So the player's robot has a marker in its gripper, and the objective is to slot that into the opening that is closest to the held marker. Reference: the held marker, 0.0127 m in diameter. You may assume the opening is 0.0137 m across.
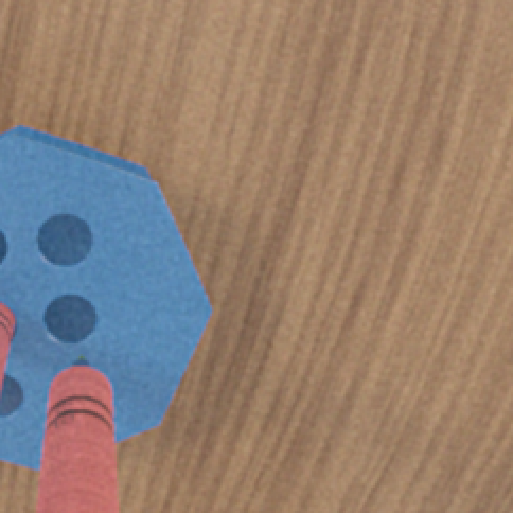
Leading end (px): (81, 357)
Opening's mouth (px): (70, 320)
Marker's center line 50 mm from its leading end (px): (77, 490)
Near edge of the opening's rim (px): (69, 295)
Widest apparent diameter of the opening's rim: 53 px
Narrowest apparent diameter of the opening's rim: 49 px
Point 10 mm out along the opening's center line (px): (70, 335)
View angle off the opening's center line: 21.8 deg
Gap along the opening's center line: 23.7 mm
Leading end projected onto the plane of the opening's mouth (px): (80, 319)

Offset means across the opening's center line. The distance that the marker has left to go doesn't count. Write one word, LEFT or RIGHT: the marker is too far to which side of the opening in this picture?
RIGHT

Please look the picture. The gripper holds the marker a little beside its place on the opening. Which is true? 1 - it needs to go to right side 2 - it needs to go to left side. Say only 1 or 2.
2

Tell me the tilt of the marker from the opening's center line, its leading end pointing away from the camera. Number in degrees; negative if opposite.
0.0
